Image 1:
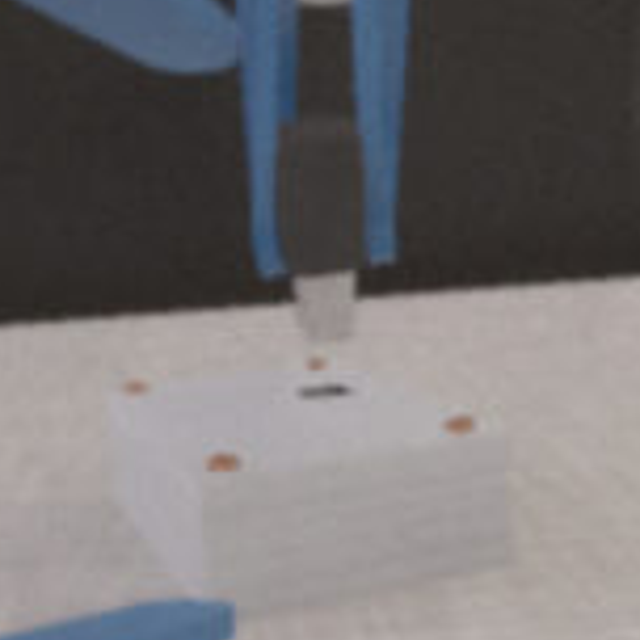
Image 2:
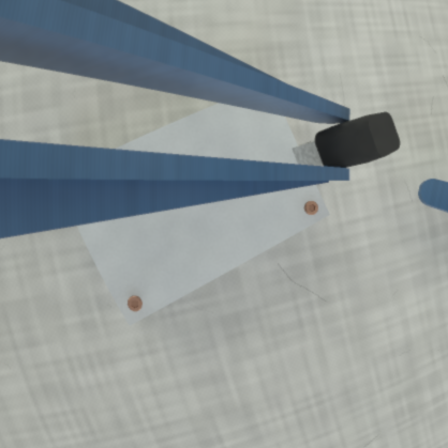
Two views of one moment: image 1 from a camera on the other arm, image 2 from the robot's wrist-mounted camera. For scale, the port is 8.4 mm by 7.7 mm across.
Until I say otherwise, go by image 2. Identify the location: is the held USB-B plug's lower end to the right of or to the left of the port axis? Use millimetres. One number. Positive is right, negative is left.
44.0
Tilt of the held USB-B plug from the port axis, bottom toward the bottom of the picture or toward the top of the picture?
down
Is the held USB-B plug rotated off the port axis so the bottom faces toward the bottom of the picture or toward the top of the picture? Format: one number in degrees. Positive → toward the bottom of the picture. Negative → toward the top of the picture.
5
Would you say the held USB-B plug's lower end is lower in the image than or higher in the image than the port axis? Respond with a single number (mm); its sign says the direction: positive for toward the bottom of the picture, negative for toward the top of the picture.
-7.0
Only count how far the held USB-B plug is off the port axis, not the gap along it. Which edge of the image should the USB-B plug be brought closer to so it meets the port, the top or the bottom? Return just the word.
bottom
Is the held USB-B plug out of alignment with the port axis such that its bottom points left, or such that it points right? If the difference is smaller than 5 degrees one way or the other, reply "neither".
left
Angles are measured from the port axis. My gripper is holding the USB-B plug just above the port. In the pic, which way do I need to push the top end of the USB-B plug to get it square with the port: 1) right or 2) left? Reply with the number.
2
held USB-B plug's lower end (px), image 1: (323, 332)
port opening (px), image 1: (324, 391)
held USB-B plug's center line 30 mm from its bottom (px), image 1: (319, 145)
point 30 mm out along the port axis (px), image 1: (313, 238)
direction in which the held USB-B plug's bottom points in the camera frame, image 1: [0.01, 0.86, 0.51]
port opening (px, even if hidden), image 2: (156, 175)
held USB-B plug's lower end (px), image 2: (304, 155)
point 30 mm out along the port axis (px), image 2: (158, 166)
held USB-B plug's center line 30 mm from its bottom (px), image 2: (377, 135)
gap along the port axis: 18.6 mm
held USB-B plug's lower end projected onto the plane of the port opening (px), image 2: (286, 162)
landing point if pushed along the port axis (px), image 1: (331, 448)
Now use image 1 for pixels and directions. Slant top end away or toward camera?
away
